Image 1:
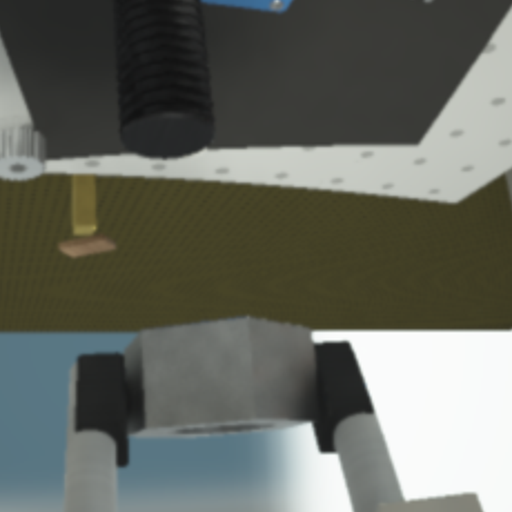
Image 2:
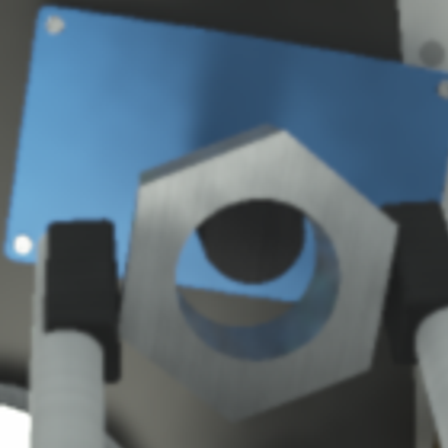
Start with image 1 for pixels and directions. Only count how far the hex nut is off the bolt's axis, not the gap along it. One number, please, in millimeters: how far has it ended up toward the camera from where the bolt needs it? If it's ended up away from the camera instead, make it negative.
-5.1 mm

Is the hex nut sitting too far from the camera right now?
Yes

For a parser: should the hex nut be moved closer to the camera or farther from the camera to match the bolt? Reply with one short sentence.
It should be moved closer to the camera.

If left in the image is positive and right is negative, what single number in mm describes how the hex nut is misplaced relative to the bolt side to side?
-7.1 mm
